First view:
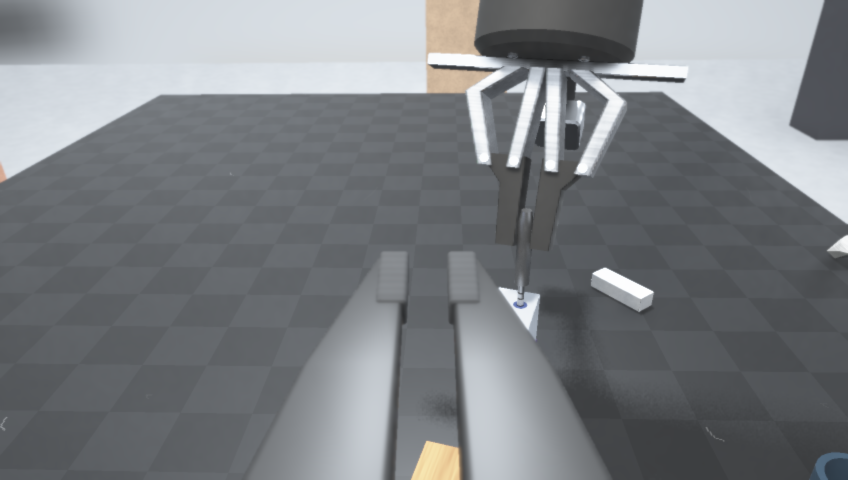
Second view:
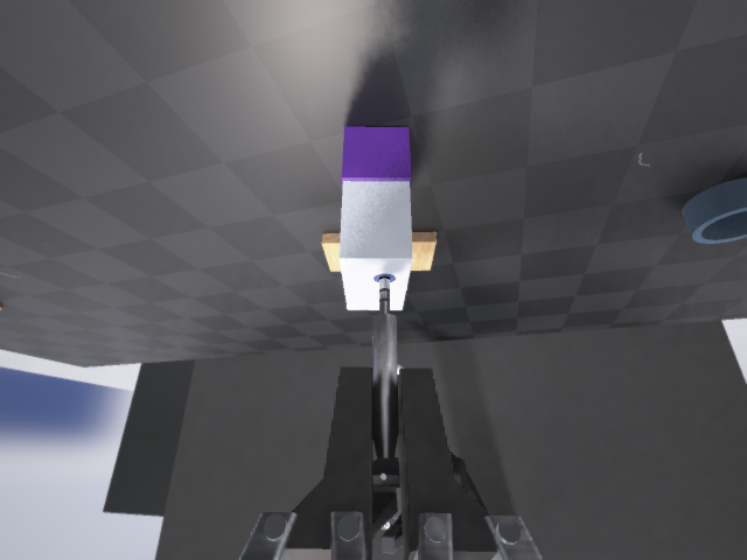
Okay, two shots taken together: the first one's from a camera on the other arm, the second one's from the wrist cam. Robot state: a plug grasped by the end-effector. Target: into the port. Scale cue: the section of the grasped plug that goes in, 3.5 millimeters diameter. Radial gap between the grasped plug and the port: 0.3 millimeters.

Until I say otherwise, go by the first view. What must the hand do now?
It's lined up and straight, so guide it straight in.
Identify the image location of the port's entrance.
(520, 304)
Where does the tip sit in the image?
(520, 304)
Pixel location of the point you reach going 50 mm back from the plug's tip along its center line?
(526, 221)
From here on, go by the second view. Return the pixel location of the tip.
(384, 279)
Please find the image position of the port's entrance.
(384, 278)
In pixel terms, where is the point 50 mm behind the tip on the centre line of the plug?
(385, 435)
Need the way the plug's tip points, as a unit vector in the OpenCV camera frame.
[0.01, -0.91, 0.42]
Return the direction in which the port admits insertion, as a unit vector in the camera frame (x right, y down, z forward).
[0.01, -0.91, 0.42]
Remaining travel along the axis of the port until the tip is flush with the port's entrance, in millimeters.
0.2 mm
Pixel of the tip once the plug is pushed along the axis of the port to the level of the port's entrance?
(384, 278)
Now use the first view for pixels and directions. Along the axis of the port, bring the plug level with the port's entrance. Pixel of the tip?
(520, 305)
